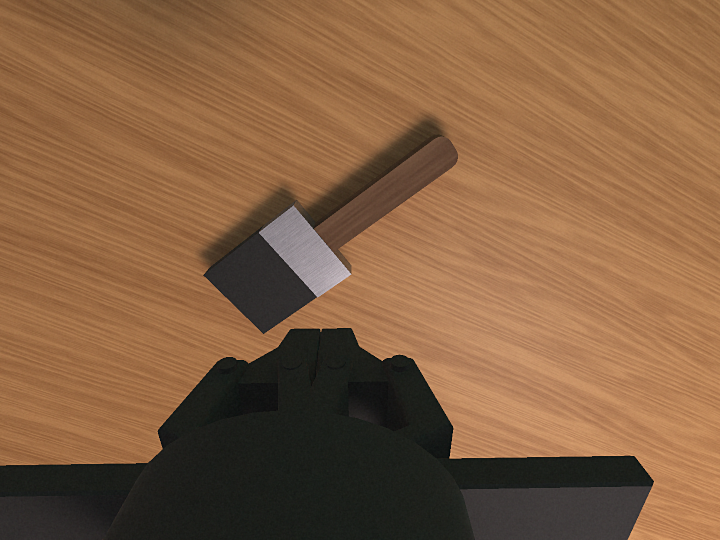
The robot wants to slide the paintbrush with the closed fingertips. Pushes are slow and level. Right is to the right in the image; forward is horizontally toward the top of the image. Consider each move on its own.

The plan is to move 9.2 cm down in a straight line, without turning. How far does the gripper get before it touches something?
All the way

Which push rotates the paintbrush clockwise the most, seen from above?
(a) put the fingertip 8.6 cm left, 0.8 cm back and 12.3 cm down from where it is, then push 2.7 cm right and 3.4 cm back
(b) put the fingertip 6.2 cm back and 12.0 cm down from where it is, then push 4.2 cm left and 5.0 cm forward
(b)

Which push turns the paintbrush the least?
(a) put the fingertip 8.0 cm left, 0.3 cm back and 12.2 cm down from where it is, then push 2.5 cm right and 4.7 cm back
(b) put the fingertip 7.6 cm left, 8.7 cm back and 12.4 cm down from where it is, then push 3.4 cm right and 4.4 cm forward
(b)

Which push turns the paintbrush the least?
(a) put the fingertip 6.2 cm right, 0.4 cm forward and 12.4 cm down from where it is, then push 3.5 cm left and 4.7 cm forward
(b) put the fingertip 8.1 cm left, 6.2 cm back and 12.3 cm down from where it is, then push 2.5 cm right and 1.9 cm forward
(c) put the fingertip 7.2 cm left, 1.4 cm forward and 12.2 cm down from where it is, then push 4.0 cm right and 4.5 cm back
(b)

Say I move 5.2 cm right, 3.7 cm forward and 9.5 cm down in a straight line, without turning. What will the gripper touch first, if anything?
Nothing

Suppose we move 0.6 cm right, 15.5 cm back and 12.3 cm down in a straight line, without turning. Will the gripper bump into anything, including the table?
No
